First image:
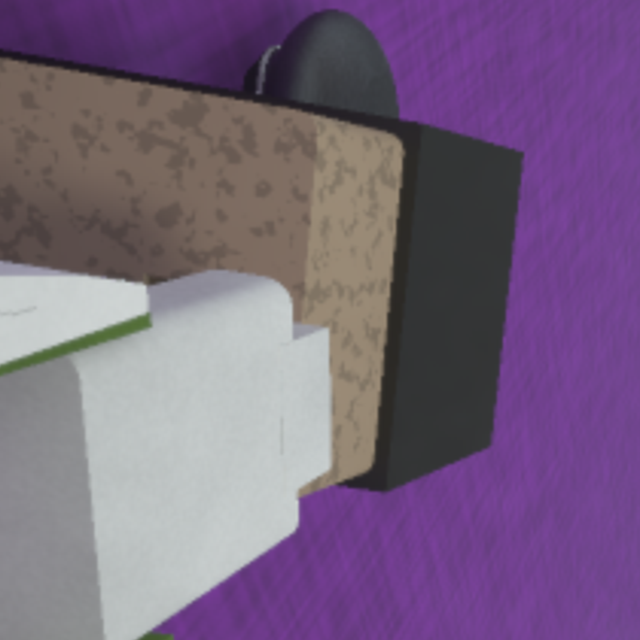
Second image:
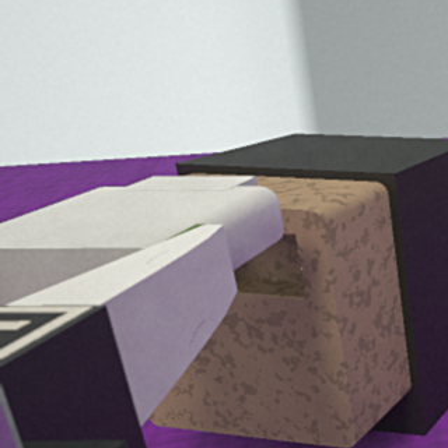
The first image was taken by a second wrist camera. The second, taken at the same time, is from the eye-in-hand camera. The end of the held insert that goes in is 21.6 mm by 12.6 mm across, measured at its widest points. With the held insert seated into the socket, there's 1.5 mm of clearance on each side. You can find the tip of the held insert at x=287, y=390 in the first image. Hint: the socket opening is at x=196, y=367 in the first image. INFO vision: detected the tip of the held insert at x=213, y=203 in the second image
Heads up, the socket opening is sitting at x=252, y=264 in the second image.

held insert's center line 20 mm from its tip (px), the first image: x=187, y=437
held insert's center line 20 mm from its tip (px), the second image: x=148, y=234
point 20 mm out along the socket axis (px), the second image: x=180, y=298
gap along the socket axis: 7.4 mm
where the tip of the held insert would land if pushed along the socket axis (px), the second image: x=239, y=194
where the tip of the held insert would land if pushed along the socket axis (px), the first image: x=316, y=384

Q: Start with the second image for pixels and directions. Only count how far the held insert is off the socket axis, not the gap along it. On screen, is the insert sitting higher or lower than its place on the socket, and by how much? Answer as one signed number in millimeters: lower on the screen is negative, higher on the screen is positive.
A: +15.8 mm

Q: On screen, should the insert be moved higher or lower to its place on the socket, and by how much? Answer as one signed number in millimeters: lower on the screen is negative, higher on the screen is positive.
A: -15.8 mm

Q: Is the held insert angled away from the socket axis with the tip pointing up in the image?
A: yes

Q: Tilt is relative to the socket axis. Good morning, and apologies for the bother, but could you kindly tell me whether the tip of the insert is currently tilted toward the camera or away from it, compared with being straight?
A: Away

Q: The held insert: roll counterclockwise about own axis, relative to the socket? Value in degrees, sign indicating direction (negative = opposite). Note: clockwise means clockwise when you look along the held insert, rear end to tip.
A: 0

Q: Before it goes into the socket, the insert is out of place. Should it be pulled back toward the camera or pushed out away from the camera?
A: Pushed out

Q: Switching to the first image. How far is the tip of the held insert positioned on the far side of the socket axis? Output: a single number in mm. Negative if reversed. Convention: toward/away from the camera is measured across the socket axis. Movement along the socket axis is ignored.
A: -16.1

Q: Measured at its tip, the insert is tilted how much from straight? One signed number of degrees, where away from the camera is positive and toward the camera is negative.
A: -5°

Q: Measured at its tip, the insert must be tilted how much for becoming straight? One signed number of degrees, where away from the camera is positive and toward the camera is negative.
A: +5°
